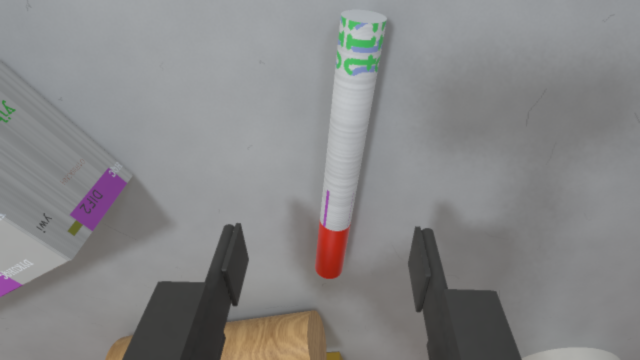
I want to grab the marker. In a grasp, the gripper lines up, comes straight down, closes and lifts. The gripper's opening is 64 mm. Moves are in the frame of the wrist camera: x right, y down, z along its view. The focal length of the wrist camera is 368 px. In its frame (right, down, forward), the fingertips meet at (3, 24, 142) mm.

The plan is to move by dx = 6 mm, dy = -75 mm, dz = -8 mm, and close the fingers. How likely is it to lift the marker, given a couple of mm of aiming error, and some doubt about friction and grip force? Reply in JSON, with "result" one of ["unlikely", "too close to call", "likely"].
{"result": "likely"}

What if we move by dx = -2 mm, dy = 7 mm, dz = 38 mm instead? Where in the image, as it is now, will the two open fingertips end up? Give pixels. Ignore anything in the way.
(256, 242) and (387, 245)

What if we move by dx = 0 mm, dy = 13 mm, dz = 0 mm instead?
(245, 275) and (411, 280)

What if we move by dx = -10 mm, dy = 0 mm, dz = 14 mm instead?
(228, 236) and (379, 239)

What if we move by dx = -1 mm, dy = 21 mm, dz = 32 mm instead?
(256, 275) and (392, 278)

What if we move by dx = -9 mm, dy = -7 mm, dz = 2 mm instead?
(222, 222) and (385, 225)

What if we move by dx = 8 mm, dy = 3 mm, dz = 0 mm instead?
(266, 250) and (432, 253)

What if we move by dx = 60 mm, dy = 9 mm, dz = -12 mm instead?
(406, 271) and (592, 276)

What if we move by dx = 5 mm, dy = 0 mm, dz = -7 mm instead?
(255, 244) and (430, 248)
